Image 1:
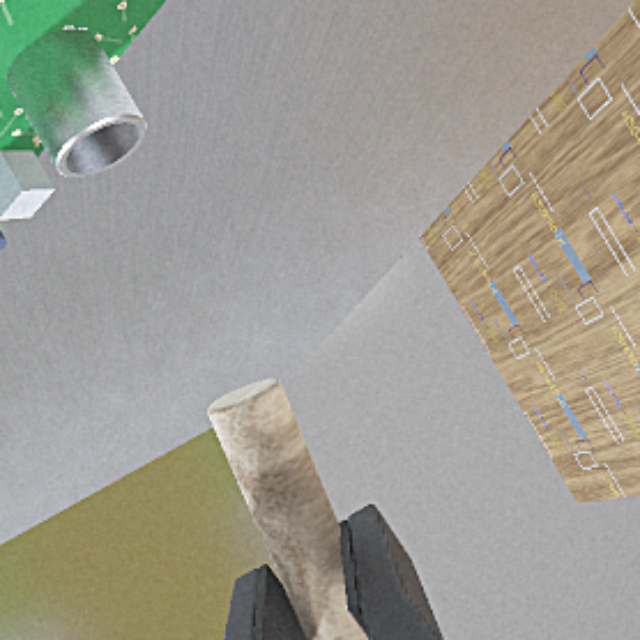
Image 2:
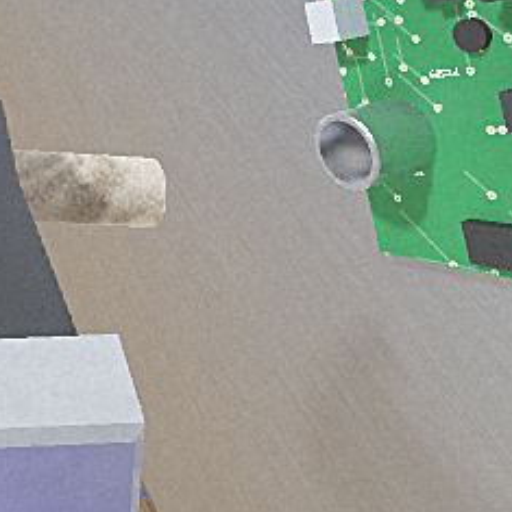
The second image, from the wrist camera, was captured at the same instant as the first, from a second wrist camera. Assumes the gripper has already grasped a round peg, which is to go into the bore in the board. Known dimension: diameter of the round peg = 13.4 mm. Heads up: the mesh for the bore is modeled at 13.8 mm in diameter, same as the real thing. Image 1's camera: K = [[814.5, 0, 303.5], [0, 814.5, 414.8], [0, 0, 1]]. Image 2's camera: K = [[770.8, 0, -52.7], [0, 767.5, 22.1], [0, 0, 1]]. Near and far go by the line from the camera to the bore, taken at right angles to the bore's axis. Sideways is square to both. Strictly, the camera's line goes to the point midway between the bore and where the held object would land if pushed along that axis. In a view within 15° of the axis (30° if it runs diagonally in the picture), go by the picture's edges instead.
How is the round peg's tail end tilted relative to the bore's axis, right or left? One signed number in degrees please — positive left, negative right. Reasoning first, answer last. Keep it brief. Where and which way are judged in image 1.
Leading end at (242, 393)
30 mm back along its center line: (307, 547)
If it were straight, that would be at (332, 548)
The difference has a component of 21.5 px left
At about 5.82 px/mm, that's 21.5 / 5.82 = 3.7 mm
Its tail end leans asin(3.7 / 30) = 7° that way, so its leading end points right
Answer: +7

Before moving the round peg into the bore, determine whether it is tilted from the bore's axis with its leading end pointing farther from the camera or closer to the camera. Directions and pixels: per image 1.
closer

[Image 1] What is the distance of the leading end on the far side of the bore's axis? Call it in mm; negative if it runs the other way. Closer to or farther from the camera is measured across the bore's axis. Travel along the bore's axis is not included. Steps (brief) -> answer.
Image 1: leading end at (242, 393), bore at (103, 148)
Image 2: leading end at (153, 192), bore at (344, 152)
Let g be the gap along the axis, d the offset away from image 1's camera, and s the offset to the right in image 1
s ≈ -0.4 mm
In image 1 it looks 44.1 mm out along the axis: 0.91 g + 0.41 d = 44.1
In image 2 it looks -2.7 mm across the axis (down is positive): -0.8 d + 0.6 s = -2.7
Solving: g = 47.1 mm, d = 3.1 mm
Answer: +3.1
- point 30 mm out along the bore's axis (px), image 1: (192, 302)
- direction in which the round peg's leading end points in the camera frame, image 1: [-0.37, -0.90, -0.23]
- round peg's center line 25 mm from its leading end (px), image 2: (32, 185)
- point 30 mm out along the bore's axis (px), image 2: (232, 184)
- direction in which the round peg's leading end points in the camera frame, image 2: [0.98, 0.09, 0.17]
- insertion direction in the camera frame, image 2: [0.93, -0.16, 0.33]
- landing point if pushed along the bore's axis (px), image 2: (334, 141)
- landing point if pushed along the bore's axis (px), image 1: (105, 156)
